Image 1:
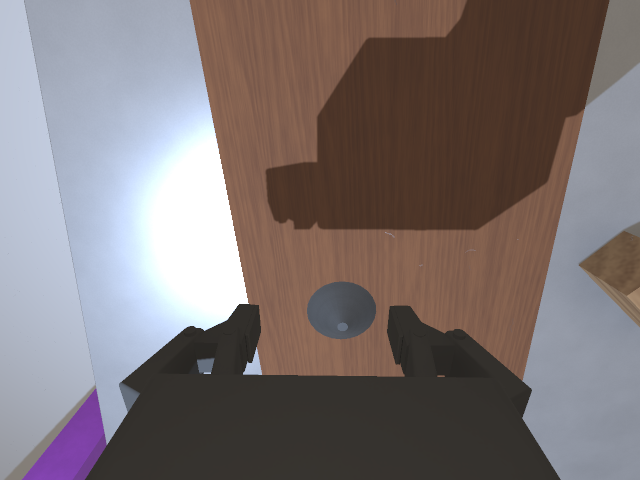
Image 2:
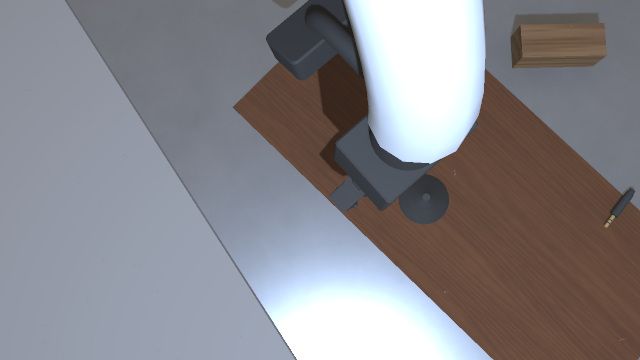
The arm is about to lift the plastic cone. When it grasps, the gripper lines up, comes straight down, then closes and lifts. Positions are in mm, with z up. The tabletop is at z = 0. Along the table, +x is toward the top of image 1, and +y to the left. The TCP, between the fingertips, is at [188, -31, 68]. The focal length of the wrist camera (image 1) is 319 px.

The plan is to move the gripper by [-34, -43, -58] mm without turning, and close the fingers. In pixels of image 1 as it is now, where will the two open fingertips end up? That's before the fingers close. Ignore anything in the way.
[344, 306] and [432, 307]

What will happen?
A finger hits the plastic cone on the way in.

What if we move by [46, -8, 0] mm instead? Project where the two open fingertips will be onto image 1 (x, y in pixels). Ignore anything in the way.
[271, 222] and [417, 222]

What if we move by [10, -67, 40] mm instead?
[440, 370] and [622, 372]

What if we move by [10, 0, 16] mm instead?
[250, 321] and [397, 323]

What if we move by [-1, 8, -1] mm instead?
[244, 318] and [370, 319]

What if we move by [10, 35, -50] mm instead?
[215, 250] and [313, 251]

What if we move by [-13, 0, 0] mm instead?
[262, 339] and [385, 341]
